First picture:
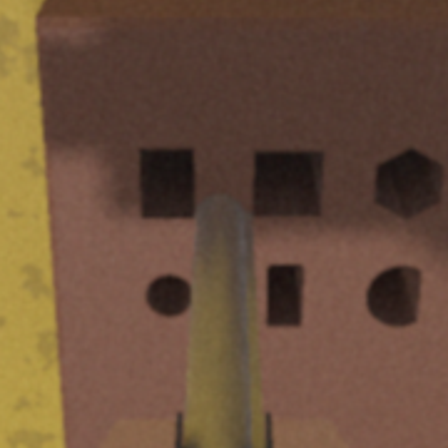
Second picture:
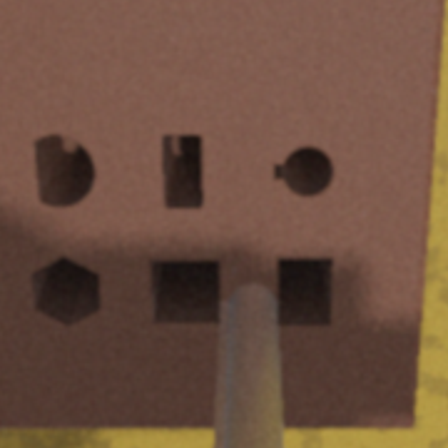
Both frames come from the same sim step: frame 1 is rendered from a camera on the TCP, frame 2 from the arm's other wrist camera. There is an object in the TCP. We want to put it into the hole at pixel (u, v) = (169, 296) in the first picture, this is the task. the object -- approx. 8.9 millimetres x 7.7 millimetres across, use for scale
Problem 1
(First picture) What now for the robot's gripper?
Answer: Move the object 7.5 mm to the left and 19.4 mm away from the viewer. Then guide it straight in.
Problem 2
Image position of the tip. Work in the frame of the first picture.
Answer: [219, 216]
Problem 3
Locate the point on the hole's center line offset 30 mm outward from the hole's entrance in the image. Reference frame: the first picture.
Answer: [161, 387]
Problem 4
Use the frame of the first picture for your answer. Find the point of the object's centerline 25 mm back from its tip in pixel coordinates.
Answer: [219, 287]
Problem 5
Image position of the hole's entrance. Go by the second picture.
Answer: [307, 172]
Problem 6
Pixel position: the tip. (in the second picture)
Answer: [252, 306]
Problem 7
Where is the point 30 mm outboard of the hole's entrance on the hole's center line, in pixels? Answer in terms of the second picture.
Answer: [317, 240]
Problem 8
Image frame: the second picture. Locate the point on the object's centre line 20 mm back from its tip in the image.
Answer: [253, 363]
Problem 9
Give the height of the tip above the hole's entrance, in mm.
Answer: 9.6 mm
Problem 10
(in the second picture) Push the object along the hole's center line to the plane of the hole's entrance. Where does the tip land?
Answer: [252, 282]
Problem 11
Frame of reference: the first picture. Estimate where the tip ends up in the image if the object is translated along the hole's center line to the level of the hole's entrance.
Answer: [220, 193]
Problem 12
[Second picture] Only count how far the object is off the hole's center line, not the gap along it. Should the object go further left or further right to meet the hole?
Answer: right
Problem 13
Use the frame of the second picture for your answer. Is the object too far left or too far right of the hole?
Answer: left
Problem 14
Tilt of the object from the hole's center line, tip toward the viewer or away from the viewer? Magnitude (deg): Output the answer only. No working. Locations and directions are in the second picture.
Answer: 0°
